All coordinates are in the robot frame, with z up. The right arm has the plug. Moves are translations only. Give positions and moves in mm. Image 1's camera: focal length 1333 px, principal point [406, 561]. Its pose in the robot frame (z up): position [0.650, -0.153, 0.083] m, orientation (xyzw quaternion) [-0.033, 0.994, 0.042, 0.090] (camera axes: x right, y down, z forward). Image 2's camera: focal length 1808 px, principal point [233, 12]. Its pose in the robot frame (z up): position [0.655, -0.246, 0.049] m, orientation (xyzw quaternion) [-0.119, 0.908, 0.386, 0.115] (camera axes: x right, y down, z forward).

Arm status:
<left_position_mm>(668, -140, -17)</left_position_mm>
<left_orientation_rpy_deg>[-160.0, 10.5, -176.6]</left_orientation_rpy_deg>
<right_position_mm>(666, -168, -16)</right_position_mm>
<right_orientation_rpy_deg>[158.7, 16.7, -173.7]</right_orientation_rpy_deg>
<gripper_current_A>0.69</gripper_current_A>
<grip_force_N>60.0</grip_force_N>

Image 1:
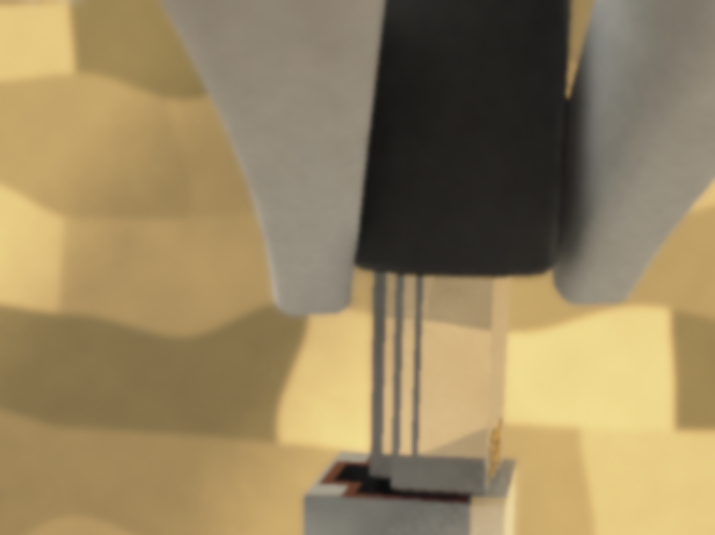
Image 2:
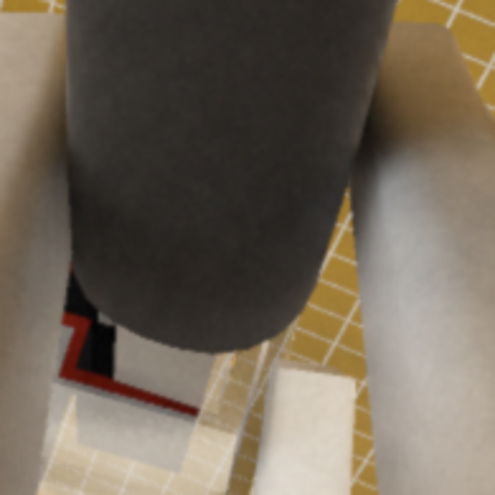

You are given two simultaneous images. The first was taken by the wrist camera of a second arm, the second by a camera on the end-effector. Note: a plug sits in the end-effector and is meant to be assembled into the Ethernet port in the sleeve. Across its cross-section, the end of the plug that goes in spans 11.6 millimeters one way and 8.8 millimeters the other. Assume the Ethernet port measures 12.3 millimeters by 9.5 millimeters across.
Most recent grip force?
60.0 N

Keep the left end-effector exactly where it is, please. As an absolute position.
(668, -140, -17)
